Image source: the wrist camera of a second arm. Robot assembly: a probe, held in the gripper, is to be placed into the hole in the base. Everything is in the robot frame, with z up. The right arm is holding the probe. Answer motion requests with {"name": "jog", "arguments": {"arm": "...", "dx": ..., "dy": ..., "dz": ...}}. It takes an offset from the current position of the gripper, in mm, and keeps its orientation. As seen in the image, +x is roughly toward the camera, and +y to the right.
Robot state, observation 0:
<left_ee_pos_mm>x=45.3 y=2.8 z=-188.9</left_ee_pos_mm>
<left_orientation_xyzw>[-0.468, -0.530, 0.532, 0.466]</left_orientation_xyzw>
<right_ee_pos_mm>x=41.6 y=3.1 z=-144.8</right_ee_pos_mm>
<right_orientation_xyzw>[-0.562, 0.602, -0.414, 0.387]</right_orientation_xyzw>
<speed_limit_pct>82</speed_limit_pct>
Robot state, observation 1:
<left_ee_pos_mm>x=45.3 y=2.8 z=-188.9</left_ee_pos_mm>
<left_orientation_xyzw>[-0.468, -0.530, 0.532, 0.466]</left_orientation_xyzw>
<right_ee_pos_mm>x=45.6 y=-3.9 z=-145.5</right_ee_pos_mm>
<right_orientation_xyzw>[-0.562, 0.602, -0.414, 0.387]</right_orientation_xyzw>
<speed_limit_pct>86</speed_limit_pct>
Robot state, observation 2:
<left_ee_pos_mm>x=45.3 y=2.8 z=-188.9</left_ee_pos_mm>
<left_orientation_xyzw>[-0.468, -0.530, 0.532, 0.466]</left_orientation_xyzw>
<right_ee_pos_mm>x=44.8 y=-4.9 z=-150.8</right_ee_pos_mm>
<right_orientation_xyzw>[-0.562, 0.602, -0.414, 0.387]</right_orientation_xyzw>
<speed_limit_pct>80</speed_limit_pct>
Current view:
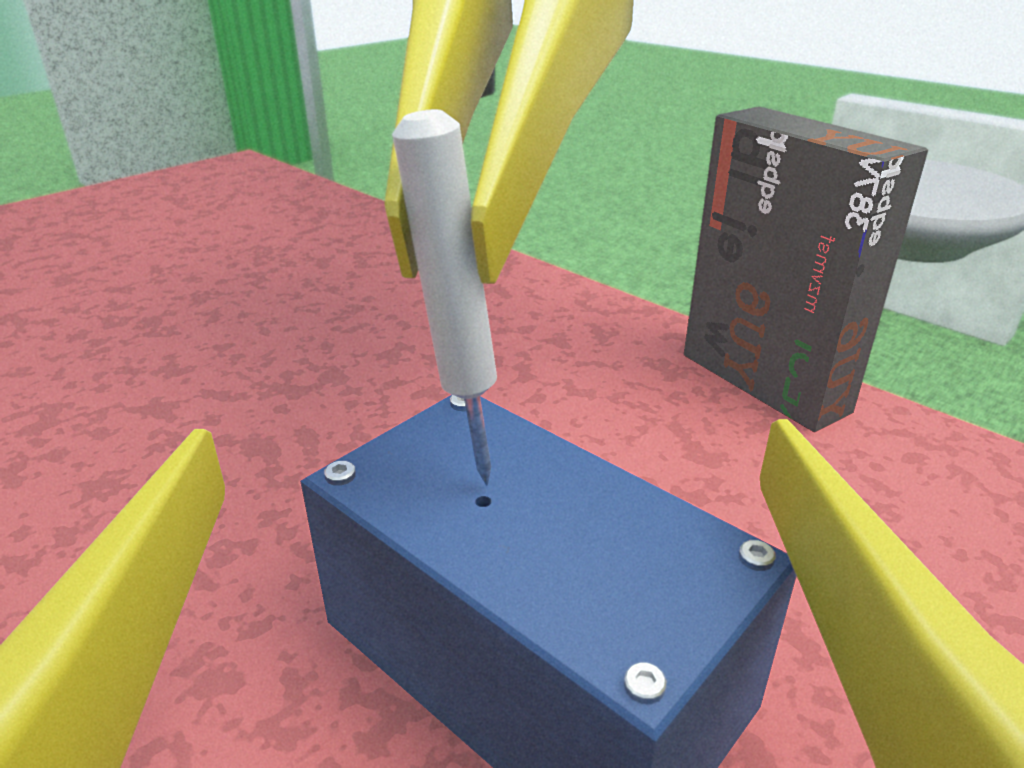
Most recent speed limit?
80%

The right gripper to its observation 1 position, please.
{"name": "jog", "arguments": {"arm": "right", "dx": 0.8, "dy": 1.0, "dz": 5.3}}
